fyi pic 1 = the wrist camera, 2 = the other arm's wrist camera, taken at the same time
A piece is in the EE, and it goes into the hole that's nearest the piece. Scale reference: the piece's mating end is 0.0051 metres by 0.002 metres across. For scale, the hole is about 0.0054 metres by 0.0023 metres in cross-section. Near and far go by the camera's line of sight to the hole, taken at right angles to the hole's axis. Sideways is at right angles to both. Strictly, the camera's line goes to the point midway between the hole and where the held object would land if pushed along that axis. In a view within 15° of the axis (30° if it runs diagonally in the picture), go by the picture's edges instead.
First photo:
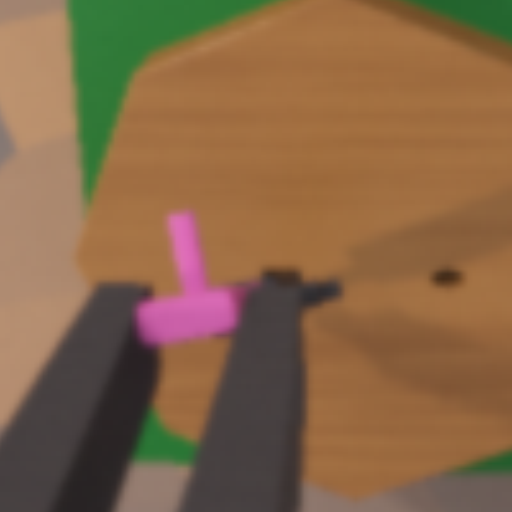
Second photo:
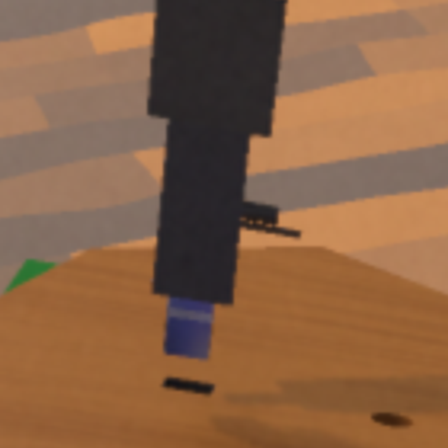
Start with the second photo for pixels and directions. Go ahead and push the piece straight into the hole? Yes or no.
No. Swing the piece's back end 5 degrees left and 24 degrees toward the camera, pivoting on its tip. Roll it 12 degrees clockwise, as seen from its back end. Shift the piece 2 mm away from the camera. Then guide it straight in.

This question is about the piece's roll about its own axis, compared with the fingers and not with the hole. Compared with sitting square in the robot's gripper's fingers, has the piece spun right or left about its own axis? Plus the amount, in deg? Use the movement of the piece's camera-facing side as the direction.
Hard to tell from this view: somewhere between 5 degrees right and 37 degrees right. I'd look again from closer, or from another side.
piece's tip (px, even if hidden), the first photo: (277, 301)
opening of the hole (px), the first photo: (281, 276)
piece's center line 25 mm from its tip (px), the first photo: (244, 307)
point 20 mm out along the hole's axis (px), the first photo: (258, 342)
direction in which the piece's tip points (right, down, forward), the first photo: [0.00, 0.18, 0.98]
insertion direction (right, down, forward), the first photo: [0.00, -0.23, 0.97]
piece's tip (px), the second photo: (185, 356)
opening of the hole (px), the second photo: (188, 385)
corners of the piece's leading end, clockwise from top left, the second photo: (162, 351), (208, 358), (209, 360), (162, 353)
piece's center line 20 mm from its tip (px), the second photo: (204, 171)
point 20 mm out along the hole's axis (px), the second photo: (190, 221)
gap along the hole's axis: 5 mm
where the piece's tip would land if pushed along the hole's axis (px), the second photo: (185, 392)
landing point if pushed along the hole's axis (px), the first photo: (282, 287)
